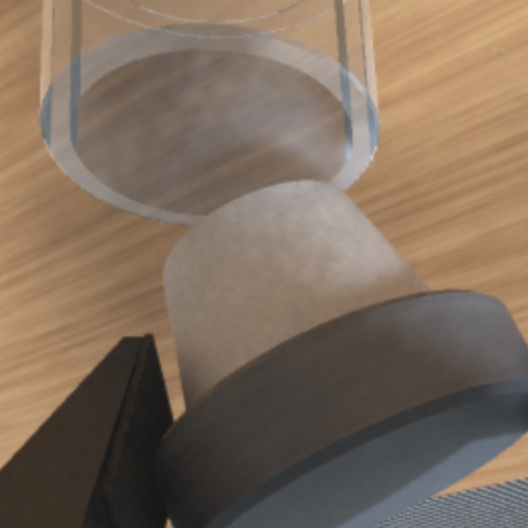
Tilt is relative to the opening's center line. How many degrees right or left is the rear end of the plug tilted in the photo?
21° right.
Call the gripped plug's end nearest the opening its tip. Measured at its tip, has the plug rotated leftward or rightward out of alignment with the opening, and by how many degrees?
Leftward, 21°
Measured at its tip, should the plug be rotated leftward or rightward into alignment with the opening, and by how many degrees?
Rightward, 21°
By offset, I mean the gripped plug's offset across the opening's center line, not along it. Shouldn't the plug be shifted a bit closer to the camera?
Yes
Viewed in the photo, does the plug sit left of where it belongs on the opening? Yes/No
No
